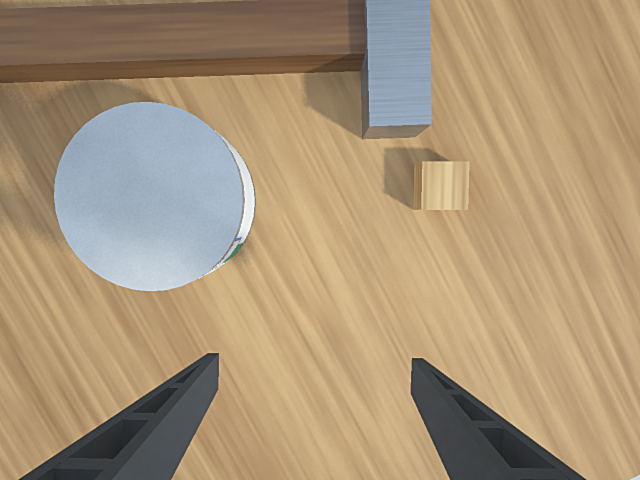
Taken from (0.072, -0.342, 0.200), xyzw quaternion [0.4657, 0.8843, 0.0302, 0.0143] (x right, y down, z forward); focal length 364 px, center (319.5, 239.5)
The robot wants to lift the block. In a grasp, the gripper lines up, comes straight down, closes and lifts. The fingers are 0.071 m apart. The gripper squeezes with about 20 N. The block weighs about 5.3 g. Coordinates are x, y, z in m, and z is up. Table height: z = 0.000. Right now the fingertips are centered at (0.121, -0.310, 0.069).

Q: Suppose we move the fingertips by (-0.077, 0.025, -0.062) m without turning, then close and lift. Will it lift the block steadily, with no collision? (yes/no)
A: no

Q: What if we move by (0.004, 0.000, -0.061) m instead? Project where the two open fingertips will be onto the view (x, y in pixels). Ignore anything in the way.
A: (245, 328) and (377, 332)

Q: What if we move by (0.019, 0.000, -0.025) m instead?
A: (211, 380) and (372, 384)

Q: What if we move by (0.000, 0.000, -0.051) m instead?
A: (246, 328) and (385, 331)

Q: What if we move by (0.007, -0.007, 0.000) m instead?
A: (192, 375) and (384, 379)

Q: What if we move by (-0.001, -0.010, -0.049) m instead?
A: (230, 316) and (371, 320)

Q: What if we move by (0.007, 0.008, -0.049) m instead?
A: (249, 350) and (390, 353)

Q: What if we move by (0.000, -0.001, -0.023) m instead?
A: (230, 346) and (395, 350)

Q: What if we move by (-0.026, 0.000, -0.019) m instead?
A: (267, 301) and (437, 305)
